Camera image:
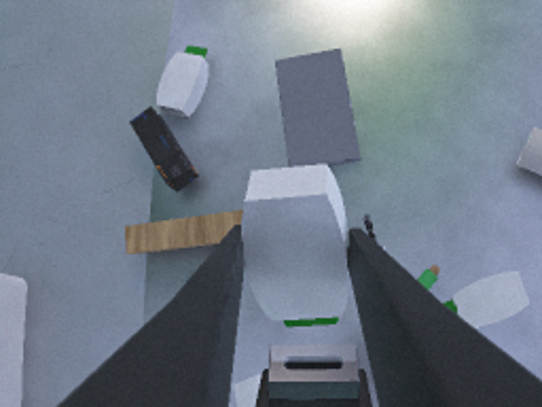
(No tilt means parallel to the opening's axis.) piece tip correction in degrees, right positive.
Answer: -5.7
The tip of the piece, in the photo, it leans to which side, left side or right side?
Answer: right
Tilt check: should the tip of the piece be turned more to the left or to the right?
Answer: left
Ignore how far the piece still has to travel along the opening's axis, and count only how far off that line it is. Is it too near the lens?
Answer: Yes
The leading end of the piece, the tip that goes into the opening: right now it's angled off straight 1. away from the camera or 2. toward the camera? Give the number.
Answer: 2
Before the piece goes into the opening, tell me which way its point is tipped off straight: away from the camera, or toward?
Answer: Toward
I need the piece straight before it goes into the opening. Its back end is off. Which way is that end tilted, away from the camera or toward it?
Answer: Away from the camera.
